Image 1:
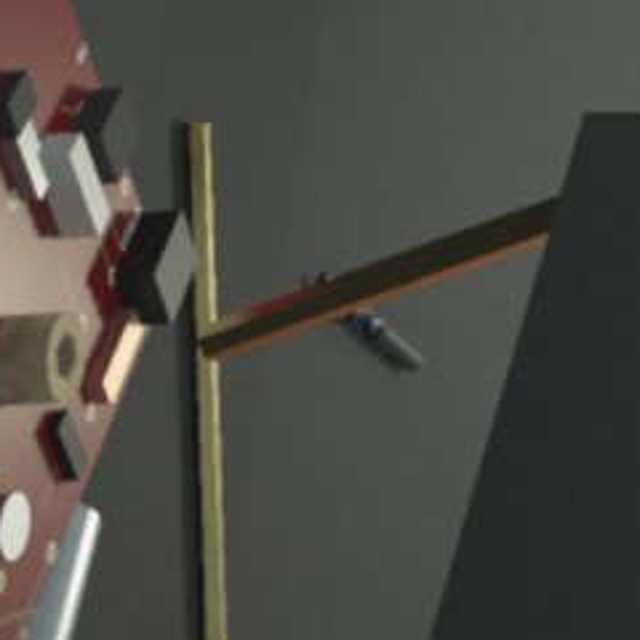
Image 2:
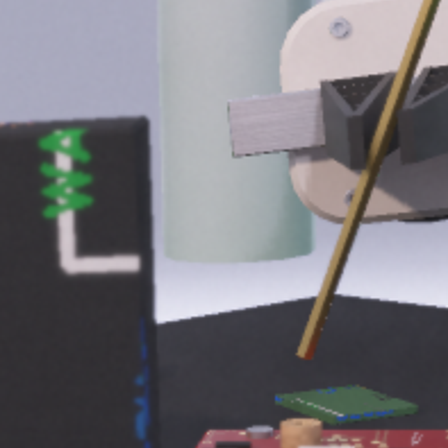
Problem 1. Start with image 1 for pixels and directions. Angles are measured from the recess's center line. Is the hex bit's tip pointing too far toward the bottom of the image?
Yes
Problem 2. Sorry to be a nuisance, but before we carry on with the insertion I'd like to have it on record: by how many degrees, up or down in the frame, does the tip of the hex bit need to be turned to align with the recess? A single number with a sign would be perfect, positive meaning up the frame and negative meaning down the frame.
+14°
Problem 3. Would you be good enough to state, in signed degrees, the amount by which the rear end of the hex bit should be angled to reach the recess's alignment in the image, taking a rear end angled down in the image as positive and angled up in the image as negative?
+14°
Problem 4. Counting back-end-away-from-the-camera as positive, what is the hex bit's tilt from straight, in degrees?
-14 degrees
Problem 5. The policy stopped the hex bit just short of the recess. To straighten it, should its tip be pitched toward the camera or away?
Its tip should be pitched toward the camera.
